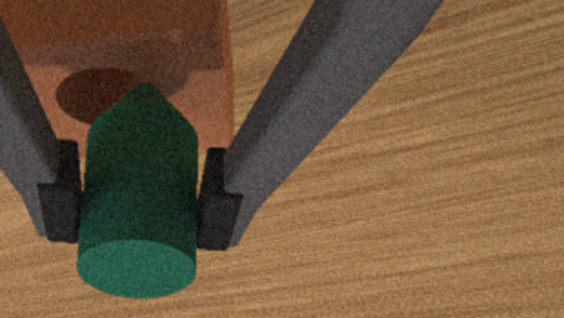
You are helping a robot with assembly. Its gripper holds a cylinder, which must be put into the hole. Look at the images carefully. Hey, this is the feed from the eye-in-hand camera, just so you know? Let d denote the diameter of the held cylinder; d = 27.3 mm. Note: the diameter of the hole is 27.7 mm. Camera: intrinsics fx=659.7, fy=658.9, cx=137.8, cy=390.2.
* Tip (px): [145, 90]
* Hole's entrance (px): [108, 100]
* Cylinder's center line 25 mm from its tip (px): [141, 173]
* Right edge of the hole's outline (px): [160, 102]
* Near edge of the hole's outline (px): [107, 67]
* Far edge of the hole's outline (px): [108, 127]
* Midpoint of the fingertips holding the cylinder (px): [138, 223]
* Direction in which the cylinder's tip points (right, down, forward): [0.04, -0.95, 0.32]
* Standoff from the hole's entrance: 1.2 mm
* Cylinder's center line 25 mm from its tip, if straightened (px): [142, 184]
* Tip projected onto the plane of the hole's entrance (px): [145, 85]

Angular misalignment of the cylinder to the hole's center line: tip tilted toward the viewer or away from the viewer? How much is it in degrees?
11 degrees away

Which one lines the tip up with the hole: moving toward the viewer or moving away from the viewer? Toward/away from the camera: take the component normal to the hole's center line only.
Away

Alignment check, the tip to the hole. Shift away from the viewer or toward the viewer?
Away

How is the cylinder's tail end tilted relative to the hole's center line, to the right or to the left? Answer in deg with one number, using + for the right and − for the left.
-1
